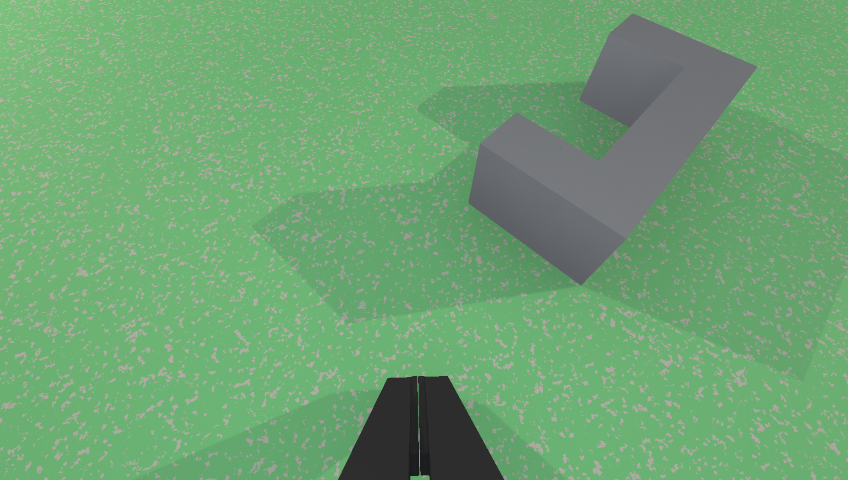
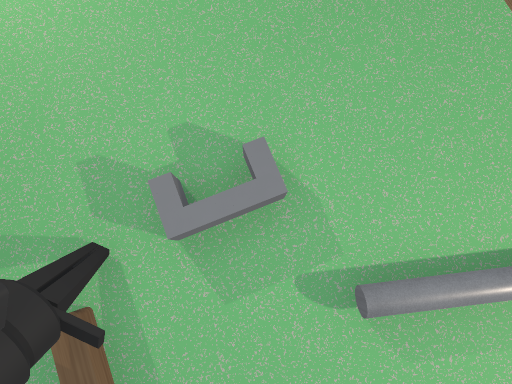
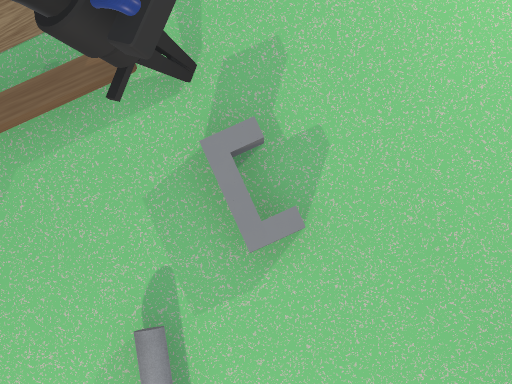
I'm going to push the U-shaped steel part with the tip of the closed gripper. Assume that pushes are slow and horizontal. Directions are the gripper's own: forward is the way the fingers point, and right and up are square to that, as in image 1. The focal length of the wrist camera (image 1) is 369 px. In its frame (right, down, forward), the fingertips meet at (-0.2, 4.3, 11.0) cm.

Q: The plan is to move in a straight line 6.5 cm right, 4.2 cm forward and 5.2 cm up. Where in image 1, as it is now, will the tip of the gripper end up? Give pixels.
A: (578, 199)

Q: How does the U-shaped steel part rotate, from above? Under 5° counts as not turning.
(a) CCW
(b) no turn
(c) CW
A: b

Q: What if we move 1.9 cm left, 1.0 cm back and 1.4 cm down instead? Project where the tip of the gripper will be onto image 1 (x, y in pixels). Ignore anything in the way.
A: (350, 452)
